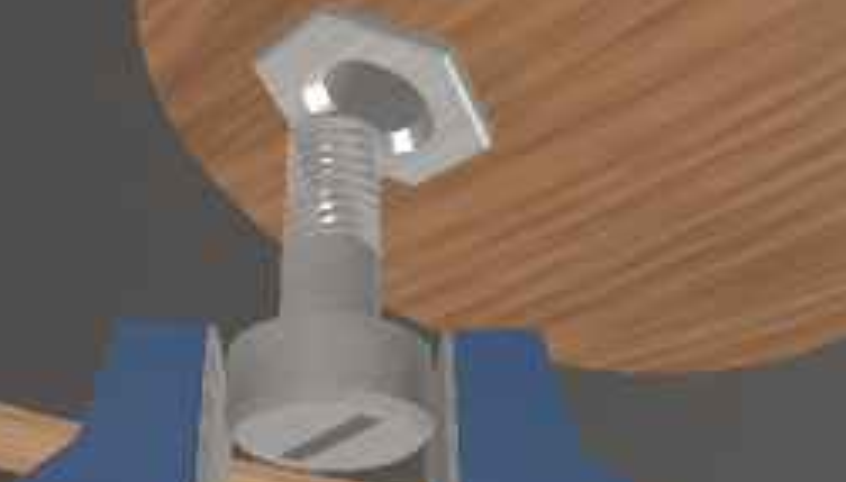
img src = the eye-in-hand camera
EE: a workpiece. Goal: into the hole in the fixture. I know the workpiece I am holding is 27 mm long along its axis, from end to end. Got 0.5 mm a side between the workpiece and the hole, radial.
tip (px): [333, 137]
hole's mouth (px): [368, 107]
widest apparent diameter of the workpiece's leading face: 90 px
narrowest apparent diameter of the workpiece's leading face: 53 px
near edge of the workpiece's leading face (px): [344, 111]
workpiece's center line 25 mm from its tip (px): [329, 411]
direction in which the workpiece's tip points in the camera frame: [0.01, -0.75, 0.66]
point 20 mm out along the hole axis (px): [281, 305]
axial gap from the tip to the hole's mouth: 2.2 mm
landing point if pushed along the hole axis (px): [342, 118]
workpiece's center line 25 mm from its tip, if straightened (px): [218, 391]
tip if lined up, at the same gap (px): [359, 127]
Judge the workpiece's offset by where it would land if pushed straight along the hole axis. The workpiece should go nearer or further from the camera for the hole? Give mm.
Nearer, 3.0 mm.
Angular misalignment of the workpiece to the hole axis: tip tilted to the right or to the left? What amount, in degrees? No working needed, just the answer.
left, 19 degrees
